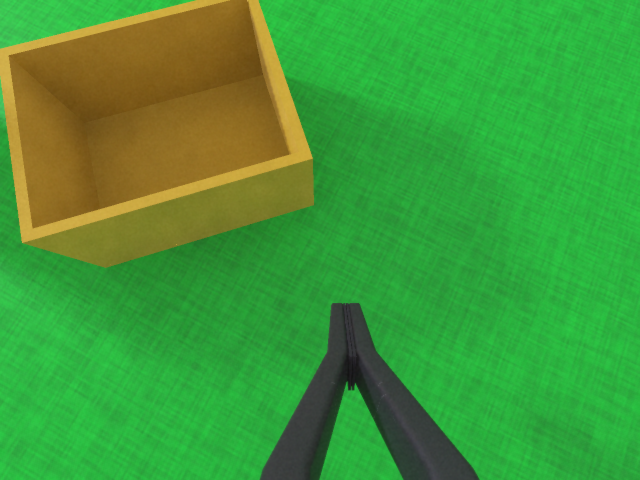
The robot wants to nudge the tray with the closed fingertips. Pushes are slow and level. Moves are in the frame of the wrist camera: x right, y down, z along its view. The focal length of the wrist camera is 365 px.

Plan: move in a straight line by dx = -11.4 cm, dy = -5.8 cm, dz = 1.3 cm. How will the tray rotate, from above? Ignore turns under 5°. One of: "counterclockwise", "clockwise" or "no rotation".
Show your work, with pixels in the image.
The push goes from (345, 317) to (53, 163).
In the image, it goes mostly left.
The center of mass is at (178, 142). Projected to the push's height, it's at (162, 120).
The push's line passes below the center of mass.
Pushing left, below the center of mass, turns it clockwise.
Answer: clockwise
